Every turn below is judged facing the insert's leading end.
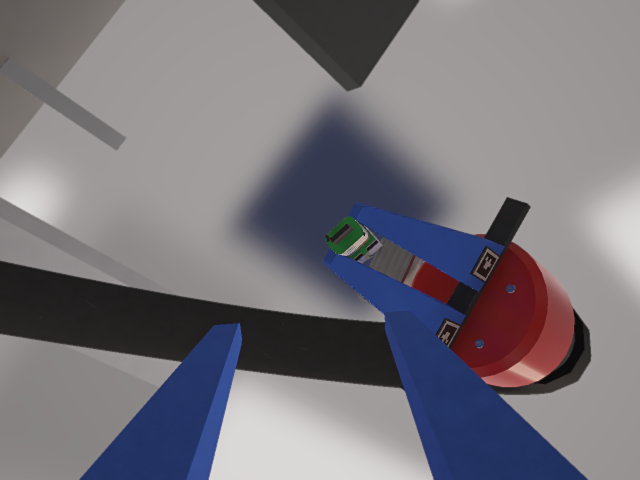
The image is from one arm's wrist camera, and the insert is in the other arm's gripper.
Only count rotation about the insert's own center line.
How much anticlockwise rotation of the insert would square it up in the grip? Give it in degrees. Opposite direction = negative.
20
